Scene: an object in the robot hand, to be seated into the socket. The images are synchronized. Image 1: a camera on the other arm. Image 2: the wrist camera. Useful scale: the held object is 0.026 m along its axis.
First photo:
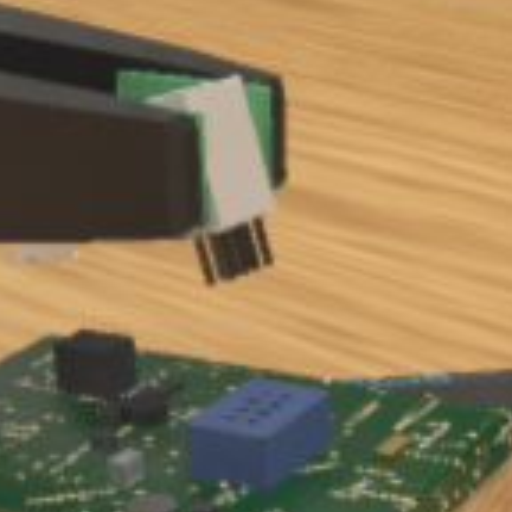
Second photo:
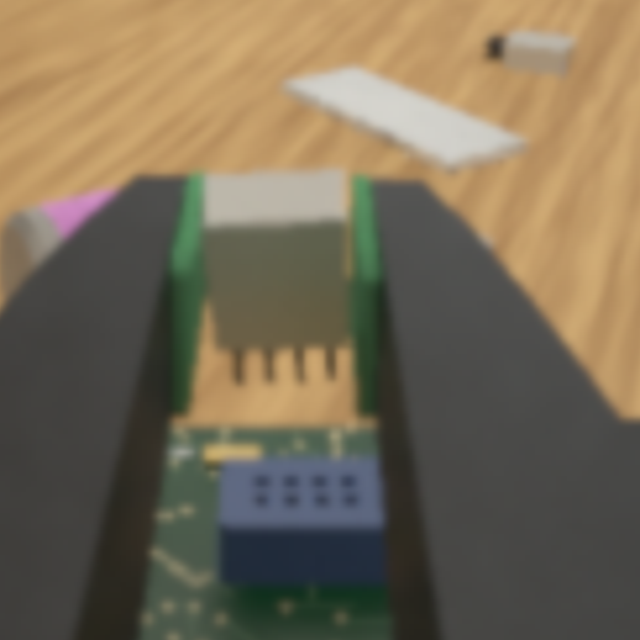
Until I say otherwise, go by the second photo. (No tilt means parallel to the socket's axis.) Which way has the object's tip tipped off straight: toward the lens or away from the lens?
Away from the lens, by 19°.
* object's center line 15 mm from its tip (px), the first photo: [210, 168]
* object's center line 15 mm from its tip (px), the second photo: [278, 271]
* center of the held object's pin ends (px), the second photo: [285, 367]
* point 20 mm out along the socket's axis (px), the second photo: [309, 337]
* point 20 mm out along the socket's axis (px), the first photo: [254, 270]

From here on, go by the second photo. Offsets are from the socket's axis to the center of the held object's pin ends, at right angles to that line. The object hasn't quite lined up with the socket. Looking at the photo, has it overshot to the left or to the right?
It has overshot to the left.

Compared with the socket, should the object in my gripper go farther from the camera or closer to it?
It should go farther from the camera.
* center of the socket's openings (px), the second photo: [305, 489]

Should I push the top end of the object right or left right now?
Right
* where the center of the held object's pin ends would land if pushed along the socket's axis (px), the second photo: [283, 508]
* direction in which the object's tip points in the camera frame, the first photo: [0.26, 0.92, 0.29]
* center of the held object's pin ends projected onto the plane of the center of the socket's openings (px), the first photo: [245, 396]
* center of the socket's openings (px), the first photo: [258, 406]
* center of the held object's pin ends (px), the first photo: [240, 275]

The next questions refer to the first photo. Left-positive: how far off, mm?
1.9 mm

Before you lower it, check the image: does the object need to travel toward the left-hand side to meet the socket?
No

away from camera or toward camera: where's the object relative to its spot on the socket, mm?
away from camera, 4.2 mm

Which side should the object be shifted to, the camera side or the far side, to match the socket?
The camera side, 4.2 mm.
